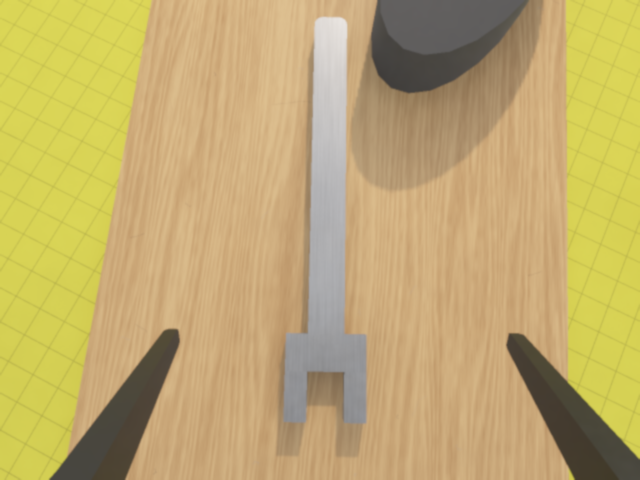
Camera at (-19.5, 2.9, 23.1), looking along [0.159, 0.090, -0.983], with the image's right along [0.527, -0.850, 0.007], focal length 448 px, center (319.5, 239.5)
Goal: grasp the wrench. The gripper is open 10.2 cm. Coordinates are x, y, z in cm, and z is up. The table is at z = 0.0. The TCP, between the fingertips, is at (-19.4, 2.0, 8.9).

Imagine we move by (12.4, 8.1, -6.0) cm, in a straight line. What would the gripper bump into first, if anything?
The oval block

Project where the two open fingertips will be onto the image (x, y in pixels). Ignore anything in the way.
(225, 29) and (428, 33)
